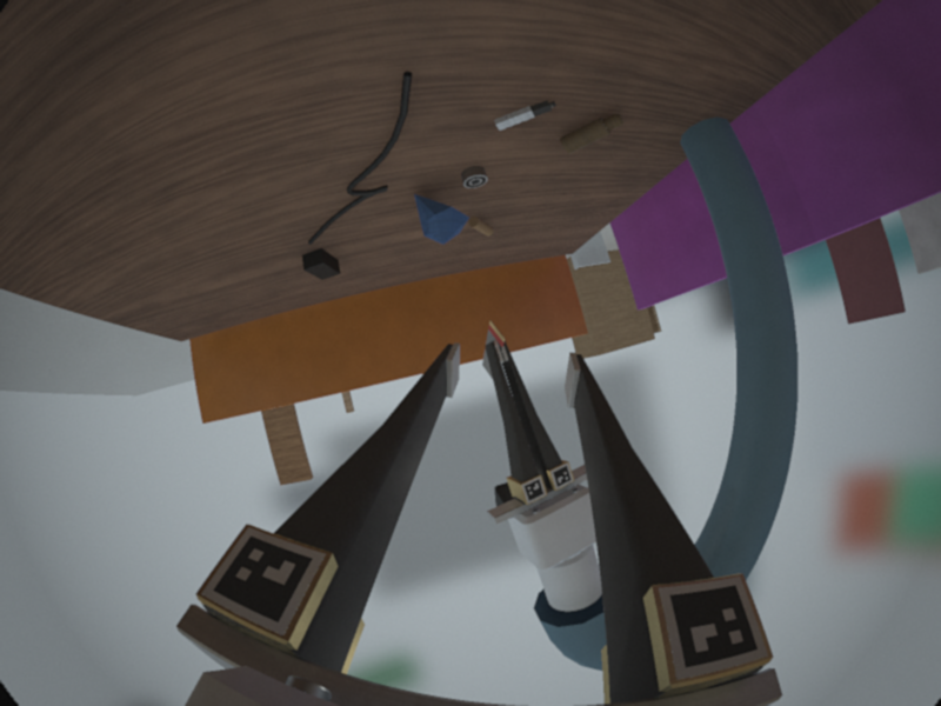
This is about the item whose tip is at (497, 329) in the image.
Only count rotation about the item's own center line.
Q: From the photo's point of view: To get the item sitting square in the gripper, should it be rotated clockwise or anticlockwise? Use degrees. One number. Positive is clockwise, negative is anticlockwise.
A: 6

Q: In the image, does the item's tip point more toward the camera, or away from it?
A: Toward
